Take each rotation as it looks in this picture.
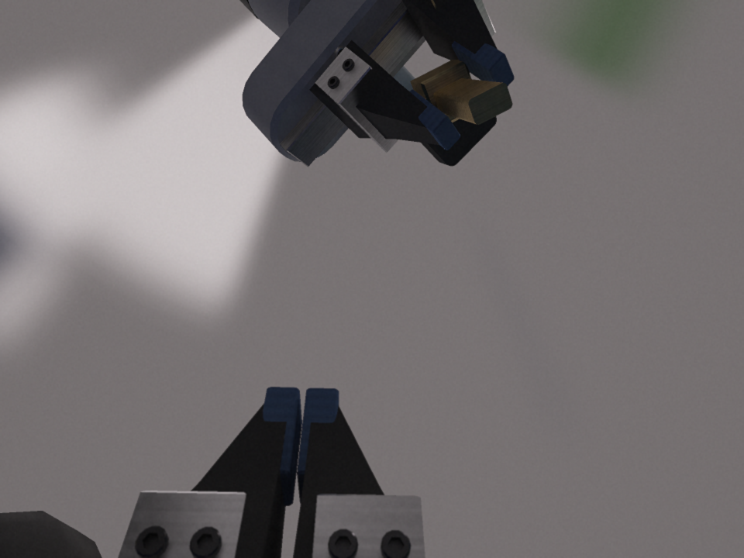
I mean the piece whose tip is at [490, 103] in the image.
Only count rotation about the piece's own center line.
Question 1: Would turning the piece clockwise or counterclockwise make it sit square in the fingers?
Counterclockwise
